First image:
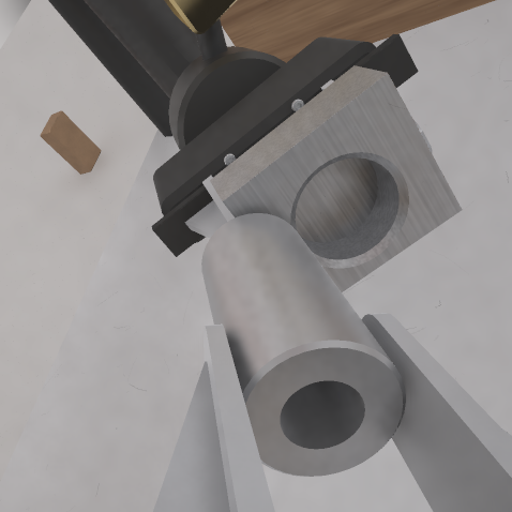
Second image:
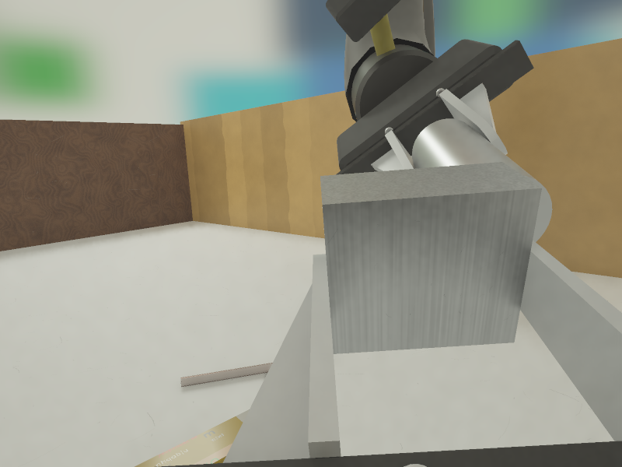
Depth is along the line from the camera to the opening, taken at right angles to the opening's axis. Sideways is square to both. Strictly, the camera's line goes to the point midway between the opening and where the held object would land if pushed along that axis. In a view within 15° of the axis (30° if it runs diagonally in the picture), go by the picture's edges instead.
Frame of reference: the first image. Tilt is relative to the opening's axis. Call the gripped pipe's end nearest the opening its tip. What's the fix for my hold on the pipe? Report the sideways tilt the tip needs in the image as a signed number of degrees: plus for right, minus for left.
-3°
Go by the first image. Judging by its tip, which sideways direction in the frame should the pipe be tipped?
Left
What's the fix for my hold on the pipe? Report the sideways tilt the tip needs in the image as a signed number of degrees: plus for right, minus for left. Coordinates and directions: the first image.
-3°
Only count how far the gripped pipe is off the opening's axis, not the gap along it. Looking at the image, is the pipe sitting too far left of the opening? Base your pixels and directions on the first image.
Yes
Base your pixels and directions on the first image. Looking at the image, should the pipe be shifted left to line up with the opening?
No
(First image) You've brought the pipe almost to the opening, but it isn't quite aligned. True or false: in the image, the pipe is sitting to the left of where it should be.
True
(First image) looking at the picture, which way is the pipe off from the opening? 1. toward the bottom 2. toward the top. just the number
1
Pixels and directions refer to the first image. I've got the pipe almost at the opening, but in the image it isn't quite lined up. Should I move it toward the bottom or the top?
top
